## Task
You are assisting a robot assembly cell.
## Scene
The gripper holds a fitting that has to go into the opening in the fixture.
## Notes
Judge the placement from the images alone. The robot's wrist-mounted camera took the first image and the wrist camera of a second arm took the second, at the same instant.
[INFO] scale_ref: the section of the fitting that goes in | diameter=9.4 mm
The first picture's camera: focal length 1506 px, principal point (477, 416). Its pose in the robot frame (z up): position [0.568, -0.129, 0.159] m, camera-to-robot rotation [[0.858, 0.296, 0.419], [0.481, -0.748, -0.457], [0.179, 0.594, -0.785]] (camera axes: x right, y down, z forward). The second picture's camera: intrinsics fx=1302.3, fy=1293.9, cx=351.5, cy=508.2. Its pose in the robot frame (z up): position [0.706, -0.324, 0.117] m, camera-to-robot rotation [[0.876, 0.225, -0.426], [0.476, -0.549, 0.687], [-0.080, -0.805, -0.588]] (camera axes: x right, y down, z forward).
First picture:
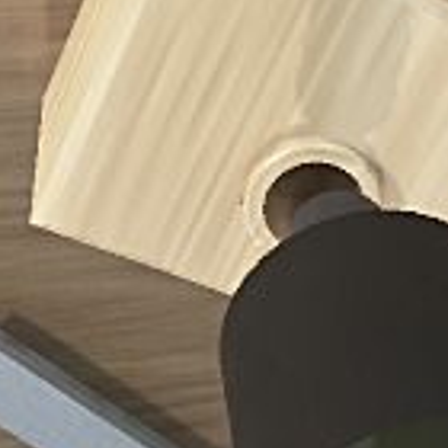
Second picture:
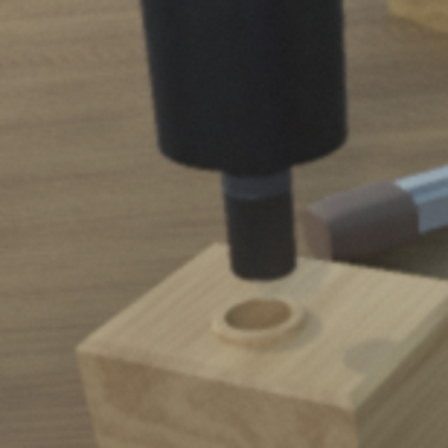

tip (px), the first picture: (337, 233)
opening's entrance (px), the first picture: (314, 208)
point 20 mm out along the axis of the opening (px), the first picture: (336, 322)
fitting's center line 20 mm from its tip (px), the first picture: (374, 352)
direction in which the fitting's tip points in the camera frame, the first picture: [-0.22, -0.58, 0.78]
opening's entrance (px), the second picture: (258, 314)
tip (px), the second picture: (263, 268)
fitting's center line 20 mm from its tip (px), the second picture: (252, 128)
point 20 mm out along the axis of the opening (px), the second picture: (240, 181)
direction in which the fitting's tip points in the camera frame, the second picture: [0.03, 0.81, 0.58]
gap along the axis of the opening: 7 mm
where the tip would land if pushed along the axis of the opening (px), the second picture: (269, 310)
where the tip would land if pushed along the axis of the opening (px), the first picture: (330, 199)

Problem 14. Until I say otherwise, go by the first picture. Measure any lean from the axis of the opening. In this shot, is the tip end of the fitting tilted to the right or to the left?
It's tilted to the left.

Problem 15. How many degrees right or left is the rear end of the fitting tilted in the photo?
3° right.

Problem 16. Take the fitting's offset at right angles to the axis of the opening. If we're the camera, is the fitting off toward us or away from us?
toward us

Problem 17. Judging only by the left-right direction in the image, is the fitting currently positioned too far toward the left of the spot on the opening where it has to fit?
No
